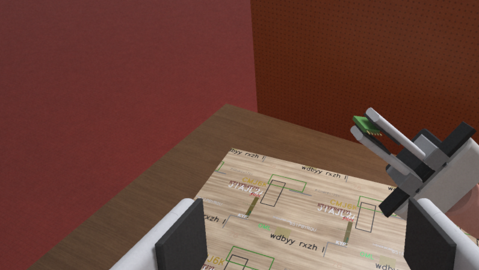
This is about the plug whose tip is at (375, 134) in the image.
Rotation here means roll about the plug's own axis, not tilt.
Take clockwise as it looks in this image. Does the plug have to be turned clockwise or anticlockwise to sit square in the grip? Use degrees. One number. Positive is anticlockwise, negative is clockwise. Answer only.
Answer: -27
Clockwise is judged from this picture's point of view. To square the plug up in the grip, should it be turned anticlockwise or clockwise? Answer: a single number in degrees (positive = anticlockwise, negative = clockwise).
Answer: -27
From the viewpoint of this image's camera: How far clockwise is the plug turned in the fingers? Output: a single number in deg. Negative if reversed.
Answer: -27
